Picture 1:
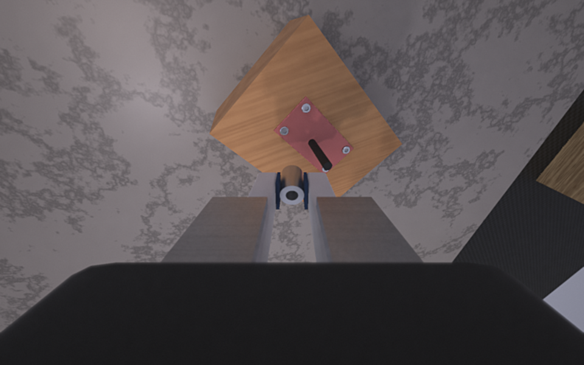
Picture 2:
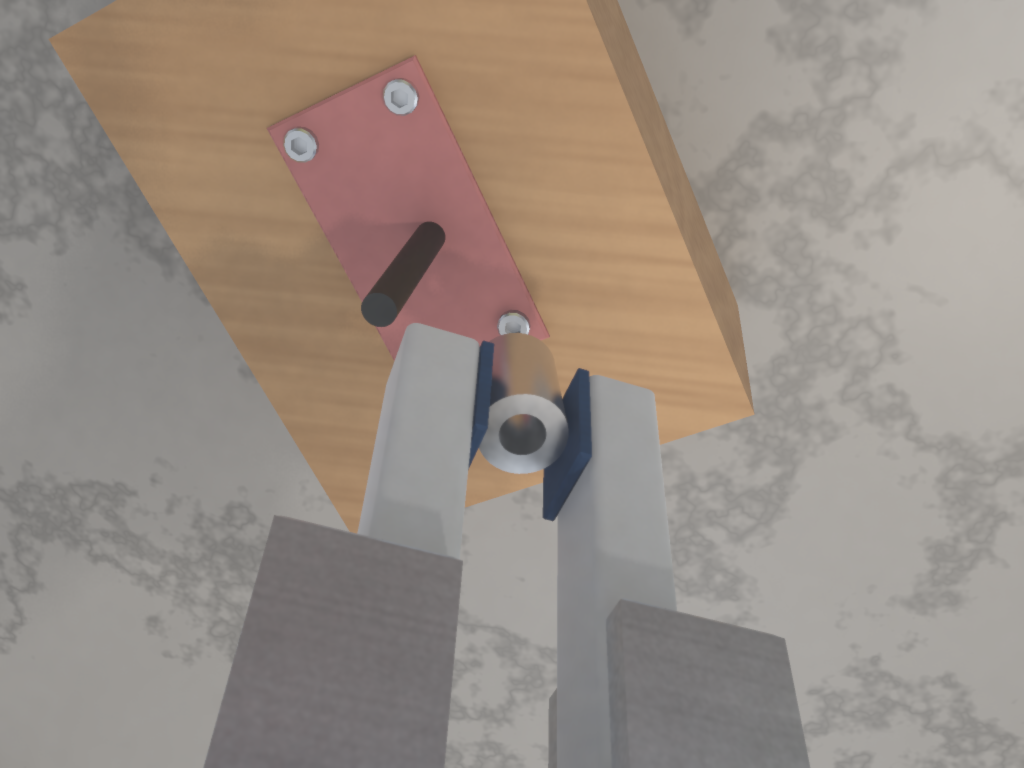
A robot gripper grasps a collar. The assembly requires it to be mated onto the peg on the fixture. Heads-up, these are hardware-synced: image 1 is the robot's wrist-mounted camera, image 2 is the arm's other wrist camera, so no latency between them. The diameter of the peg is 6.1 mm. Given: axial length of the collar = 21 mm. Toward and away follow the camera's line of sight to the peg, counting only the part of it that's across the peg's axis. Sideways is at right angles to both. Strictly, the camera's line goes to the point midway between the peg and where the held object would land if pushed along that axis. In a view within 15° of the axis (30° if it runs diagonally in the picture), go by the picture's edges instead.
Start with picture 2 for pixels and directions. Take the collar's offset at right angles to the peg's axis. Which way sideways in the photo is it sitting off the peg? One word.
right
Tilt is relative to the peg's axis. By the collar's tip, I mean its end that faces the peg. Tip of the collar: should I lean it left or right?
Right.
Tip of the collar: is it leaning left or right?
Left.
